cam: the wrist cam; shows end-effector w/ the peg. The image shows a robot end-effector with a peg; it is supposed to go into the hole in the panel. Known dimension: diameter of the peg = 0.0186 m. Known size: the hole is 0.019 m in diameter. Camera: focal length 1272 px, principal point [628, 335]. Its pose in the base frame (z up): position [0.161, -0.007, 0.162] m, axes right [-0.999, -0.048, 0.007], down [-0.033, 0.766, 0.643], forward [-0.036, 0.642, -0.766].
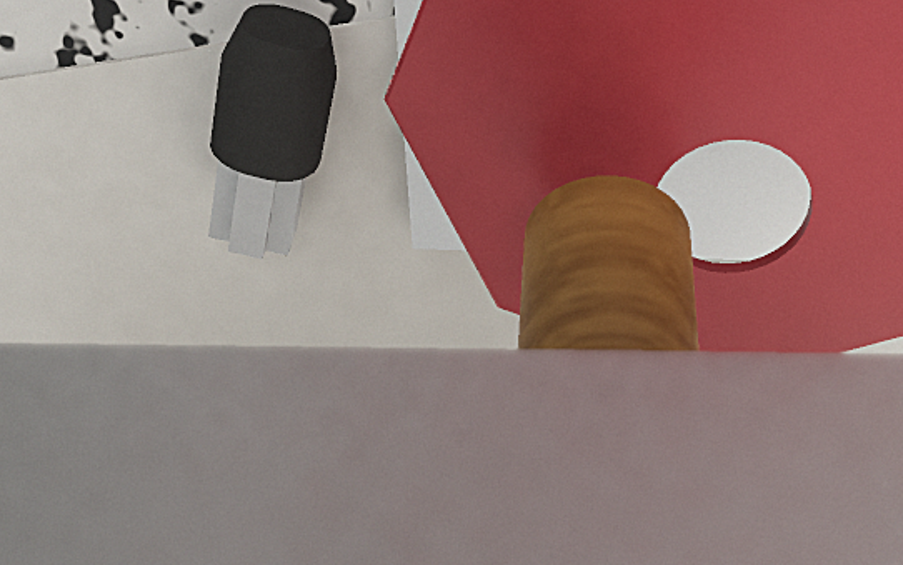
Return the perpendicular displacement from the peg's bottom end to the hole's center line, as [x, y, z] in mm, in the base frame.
[-14.8, 1.4, 0.0]
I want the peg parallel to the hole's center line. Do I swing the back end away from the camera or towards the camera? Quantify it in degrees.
7° towards
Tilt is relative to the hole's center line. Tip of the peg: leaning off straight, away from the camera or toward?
Toward
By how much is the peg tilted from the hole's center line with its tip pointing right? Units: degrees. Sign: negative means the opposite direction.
0
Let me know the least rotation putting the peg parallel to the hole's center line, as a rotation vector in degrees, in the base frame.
[7, 1, 0]
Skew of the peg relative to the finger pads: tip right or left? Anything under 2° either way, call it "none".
none
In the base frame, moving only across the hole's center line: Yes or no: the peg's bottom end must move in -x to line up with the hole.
yes
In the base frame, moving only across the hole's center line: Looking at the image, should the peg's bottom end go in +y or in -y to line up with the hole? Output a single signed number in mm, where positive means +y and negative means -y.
1.4
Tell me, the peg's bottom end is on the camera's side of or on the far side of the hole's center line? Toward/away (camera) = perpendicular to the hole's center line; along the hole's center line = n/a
camera's side
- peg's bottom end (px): [607, 240]
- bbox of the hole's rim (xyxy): [652, 140, 812, 272]
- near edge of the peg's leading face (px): [600, 175]
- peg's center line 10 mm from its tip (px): [608, 303]
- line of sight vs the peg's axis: 42°
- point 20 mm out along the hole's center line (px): [745, 315]
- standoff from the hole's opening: 9.2 mm
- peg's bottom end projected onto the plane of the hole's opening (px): [608, 194]
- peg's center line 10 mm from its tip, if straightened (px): [607, 295]
